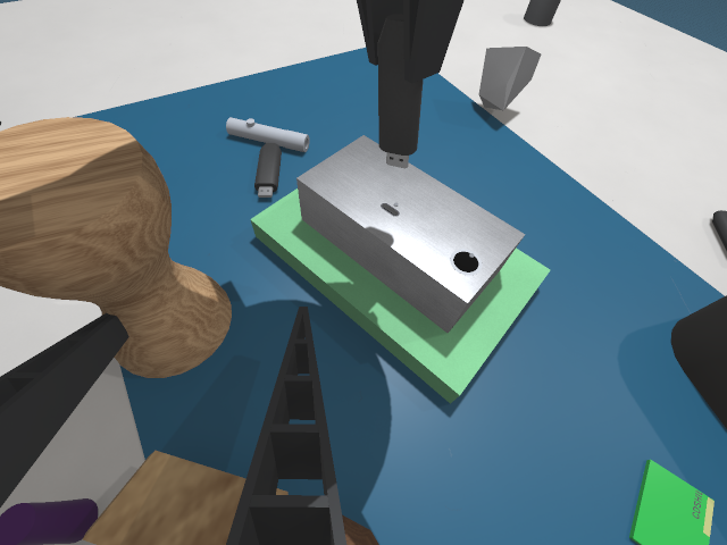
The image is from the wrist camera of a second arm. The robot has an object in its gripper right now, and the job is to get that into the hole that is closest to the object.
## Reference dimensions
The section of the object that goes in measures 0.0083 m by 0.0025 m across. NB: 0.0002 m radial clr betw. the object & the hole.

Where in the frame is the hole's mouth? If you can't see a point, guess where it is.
(390, 209)

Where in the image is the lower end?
(397, 165)

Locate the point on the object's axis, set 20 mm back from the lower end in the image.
(399, 112)

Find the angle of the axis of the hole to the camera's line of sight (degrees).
44

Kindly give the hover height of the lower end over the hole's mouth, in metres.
0.0276

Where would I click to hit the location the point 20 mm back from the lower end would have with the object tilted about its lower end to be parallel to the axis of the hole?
(406, 115)

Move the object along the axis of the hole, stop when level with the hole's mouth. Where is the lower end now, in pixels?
(388, 215)

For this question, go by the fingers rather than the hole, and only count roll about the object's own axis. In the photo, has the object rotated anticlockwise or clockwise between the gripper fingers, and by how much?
It has rotated 30° anticlockwise between the fingers.

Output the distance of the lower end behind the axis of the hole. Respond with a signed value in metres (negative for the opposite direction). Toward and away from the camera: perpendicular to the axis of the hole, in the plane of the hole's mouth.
-0.0039

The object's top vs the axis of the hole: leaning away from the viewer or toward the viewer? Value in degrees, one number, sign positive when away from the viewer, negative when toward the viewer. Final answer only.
4

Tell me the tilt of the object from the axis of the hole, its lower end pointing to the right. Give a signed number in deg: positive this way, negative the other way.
7

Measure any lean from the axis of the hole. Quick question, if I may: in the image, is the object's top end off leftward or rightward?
It is off 7° leftward.

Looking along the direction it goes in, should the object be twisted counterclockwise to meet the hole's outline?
No.
